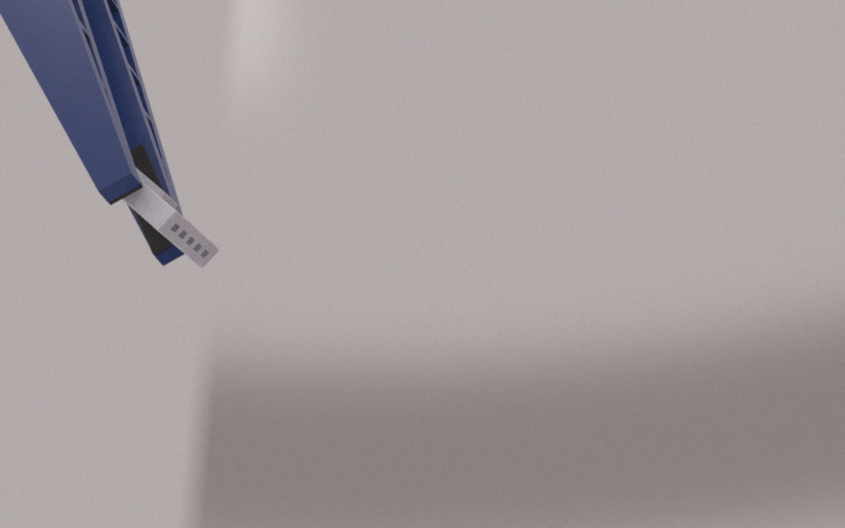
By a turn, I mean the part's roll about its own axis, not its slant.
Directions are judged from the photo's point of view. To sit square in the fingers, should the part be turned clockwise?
yes

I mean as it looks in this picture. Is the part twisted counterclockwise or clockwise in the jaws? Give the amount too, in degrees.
7° counterclockwise
